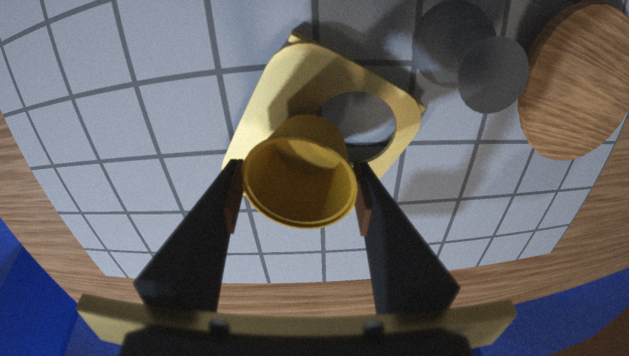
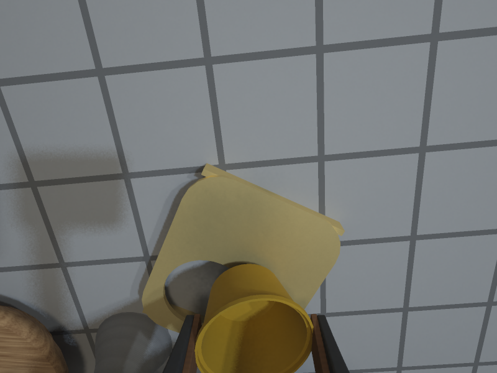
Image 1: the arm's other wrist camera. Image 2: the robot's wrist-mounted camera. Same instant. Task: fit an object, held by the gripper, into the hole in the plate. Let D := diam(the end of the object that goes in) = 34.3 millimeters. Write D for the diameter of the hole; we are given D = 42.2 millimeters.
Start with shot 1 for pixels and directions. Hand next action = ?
Tilt the object's rear end 9° right and 3° away from the camera, pivoting on its leading end. Move the object 2.21 cm right. Then push it straight in.
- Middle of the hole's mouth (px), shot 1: (354, 131)
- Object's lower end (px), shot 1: (309, 146)
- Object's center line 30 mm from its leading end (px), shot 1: (297, 187)
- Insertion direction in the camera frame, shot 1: [-0.03, -0.64, 0.77]
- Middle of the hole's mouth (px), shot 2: (204, 295)
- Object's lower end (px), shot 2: (245, 293)
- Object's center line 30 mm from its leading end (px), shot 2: (256, 346)
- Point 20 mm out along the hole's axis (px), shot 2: (197, 326)
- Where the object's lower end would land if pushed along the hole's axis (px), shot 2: (245, 285)
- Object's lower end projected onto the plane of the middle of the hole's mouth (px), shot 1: (309, 139)
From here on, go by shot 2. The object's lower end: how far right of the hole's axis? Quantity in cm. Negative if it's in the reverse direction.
2.03
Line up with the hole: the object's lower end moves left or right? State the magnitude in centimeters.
Left, 2.03 cm
